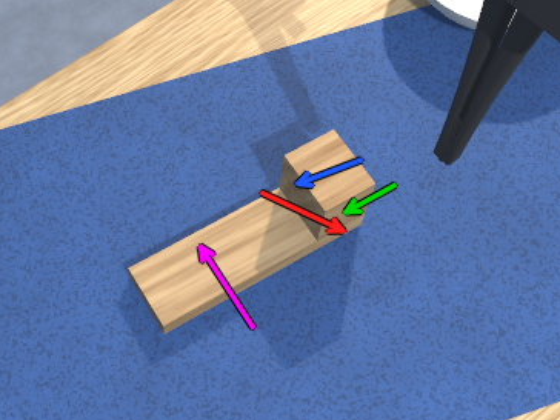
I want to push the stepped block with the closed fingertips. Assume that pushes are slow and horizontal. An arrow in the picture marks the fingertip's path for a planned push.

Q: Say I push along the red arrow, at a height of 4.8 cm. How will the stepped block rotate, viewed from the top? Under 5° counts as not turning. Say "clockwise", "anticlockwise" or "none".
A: none

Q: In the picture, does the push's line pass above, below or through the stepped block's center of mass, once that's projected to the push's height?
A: Through it

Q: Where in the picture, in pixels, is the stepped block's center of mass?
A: [278, 221]

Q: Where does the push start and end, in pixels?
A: From [262, 193] to [342, 230]
